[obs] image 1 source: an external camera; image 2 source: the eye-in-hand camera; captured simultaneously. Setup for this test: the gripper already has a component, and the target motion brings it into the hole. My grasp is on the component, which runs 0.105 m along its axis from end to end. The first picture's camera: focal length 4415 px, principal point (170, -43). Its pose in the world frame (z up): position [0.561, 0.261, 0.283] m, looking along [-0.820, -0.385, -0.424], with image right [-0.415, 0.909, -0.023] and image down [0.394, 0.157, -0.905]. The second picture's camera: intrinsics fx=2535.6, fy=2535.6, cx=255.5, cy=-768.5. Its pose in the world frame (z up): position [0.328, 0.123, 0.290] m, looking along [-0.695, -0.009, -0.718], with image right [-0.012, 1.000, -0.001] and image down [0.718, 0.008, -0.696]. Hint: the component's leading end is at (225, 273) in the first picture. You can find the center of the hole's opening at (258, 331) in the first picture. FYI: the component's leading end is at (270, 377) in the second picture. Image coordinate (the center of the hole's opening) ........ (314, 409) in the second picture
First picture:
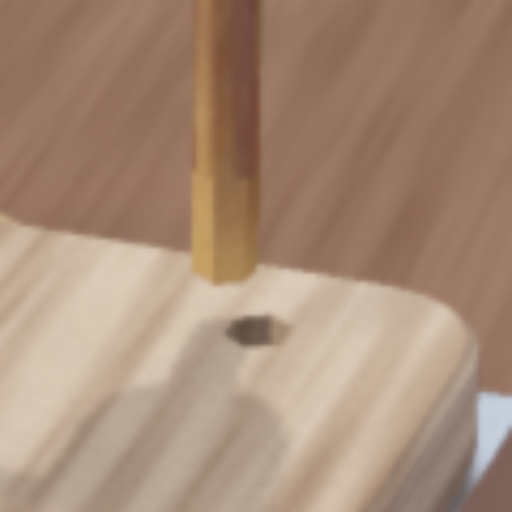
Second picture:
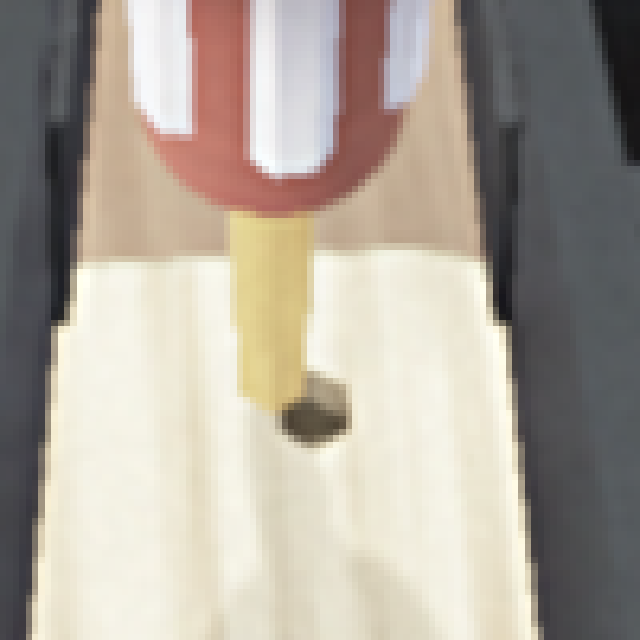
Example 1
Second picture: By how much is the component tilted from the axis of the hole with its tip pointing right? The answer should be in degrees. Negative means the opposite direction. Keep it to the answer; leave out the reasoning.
0

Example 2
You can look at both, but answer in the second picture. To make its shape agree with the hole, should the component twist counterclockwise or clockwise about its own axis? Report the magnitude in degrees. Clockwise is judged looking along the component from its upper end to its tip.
counterclockwise, 3 deg

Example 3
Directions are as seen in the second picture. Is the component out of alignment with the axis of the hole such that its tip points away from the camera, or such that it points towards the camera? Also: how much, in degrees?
towards, 4 deg

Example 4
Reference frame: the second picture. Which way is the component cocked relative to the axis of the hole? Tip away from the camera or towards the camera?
towards

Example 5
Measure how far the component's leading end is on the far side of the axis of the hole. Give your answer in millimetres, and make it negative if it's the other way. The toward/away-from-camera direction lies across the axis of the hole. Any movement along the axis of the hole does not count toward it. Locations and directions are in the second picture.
1
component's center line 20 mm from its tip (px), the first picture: (227, 58)
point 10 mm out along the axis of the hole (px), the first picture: (256, 228)
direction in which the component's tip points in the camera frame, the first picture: [0.00, 0.93, 0.37]
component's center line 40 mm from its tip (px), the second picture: (273, 99)
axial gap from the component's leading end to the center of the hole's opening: 5 mm
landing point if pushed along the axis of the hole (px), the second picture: (270, 400)
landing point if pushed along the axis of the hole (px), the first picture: (226, 320)

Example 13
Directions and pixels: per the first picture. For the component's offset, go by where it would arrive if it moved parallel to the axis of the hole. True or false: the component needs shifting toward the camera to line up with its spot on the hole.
True

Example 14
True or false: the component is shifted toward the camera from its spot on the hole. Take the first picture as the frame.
False
